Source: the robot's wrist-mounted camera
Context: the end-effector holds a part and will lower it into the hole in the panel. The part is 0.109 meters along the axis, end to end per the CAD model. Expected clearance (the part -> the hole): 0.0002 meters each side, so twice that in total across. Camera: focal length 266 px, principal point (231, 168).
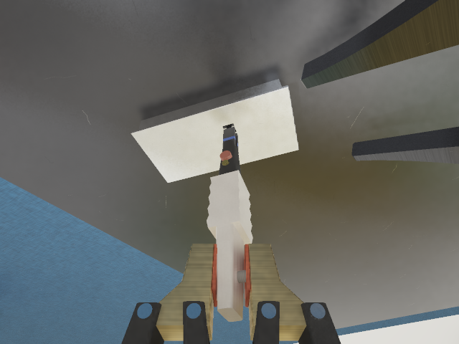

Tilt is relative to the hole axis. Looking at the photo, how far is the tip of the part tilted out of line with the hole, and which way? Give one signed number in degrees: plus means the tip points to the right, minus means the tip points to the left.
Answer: 3°
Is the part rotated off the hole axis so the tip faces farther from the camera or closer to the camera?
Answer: Farther
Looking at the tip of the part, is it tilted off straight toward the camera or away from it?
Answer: Away
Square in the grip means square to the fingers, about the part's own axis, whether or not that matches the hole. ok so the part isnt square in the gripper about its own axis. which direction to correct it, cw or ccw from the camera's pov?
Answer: cw
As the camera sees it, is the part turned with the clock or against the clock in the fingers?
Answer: against
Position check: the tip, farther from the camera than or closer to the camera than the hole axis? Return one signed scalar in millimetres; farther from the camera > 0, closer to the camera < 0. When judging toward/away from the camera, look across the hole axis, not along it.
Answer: -5.7
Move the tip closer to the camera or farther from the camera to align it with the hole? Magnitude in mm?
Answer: 5.7 mm farther
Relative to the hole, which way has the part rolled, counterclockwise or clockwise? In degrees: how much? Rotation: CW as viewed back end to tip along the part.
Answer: 2° counterclockwise
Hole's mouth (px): (229, 129)
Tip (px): (230, 132)
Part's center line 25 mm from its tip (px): (230, 157)
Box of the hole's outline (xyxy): [222, 123, 236, 134]
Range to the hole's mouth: 18.4 cm
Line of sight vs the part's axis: 34°
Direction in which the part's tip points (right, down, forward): [0.00, -0.67, 0.74]
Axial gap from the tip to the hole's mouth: 10.9 mm
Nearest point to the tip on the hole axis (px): (230, 139)
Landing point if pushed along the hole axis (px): (229, 122)
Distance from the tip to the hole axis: 5.7 mm
